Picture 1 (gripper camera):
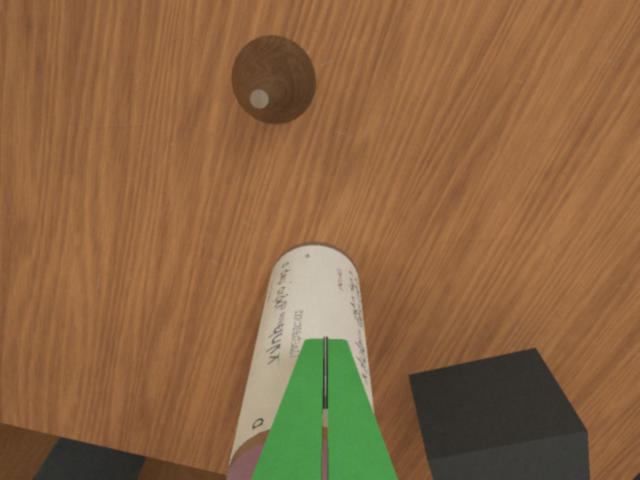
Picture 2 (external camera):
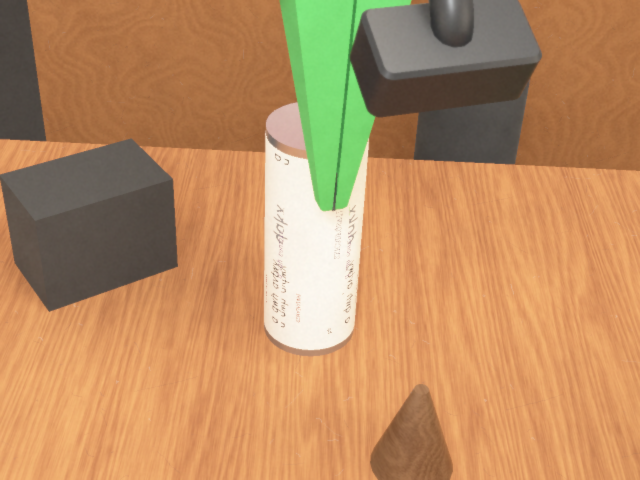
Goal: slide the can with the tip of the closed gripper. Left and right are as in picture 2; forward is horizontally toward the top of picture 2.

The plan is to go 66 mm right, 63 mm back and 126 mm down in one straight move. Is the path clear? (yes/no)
no
